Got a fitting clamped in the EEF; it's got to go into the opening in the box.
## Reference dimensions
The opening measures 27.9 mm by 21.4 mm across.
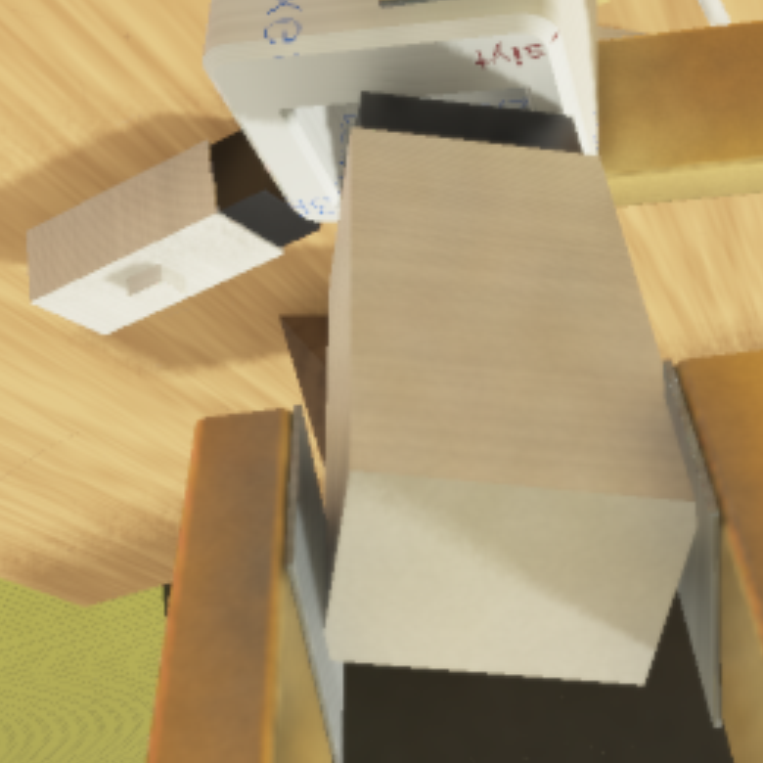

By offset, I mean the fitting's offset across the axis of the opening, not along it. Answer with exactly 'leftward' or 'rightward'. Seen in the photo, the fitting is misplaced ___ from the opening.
rightward
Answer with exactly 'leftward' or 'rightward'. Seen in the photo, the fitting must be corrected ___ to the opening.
leftward
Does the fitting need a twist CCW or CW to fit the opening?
It needs a 22° twist CCW.
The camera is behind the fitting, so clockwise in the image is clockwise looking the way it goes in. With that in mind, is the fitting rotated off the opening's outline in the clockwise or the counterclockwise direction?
It's rotated off in the clockwise direction.
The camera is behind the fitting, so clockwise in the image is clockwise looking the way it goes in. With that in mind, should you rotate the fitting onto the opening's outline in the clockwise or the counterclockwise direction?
Rotate it in the counterclockwise direction.
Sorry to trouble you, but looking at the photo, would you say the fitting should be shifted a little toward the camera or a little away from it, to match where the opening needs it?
away
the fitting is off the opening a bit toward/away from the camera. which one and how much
toward, 4 mm
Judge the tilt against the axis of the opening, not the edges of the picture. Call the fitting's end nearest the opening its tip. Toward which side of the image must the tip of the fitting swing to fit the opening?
Right
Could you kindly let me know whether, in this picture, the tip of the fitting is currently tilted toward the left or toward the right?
The tip is tilted toward the left.
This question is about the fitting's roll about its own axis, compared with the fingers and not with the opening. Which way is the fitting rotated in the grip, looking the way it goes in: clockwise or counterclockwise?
clockwise
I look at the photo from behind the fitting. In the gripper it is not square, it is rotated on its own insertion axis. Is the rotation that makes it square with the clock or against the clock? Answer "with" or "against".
against
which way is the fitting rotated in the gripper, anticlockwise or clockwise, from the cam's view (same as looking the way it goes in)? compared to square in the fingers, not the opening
clockwise
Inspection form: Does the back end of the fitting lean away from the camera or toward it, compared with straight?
The back end leans 31° toward the camera.
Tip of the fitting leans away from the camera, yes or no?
Yes
